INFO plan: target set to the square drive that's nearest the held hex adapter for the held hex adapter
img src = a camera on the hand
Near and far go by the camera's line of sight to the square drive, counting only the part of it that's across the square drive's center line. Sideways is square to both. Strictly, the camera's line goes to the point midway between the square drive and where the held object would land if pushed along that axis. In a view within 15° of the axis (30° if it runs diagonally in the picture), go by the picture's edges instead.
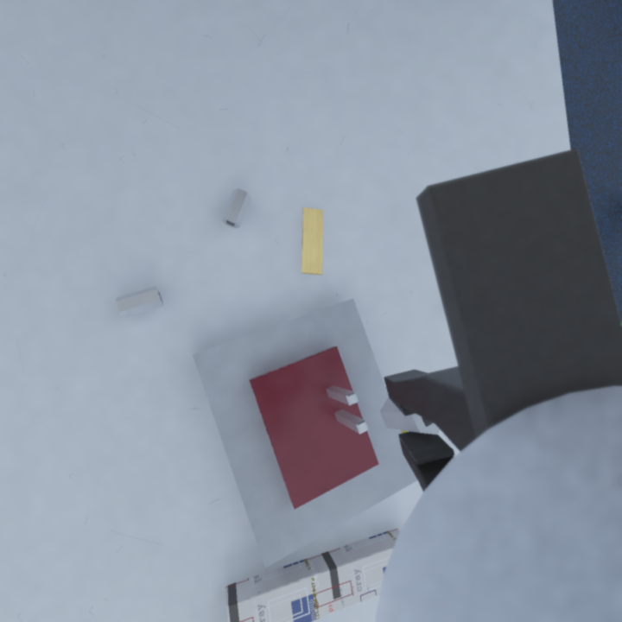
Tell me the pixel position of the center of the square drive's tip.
(352, 398)
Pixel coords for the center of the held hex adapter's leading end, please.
(394, 413)
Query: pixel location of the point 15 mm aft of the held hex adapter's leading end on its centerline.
(412, 414)
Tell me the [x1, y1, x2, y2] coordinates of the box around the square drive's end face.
[347, 393, 358, 404]
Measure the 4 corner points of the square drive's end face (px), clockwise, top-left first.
(347, 396), (355, 393), (358, 401), (350, 404)
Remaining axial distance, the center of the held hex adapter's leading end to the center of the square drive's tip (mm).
49.2 mm
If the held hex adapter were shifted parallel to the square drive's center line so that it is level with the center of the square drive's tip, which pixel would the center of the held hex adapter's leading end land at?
(352, 398)
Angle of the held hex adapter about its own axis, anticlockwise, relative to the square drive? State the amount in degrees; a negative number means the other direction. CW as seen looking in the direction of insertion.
+1
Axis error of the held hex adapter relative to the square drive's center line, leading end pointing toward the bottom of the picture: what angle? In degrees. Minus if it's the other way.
+8
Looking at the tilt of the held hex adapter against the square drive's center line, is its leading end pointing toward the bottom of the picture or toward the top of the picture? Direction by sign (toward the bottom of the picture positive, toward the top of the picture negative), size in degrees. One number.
+8
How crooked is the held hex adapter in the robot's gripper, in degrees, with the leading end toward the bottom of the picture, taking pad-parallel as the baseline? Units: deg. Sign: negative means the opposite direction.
+12
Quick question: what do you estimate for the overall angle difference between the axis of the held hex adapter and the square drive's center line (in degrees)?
9°
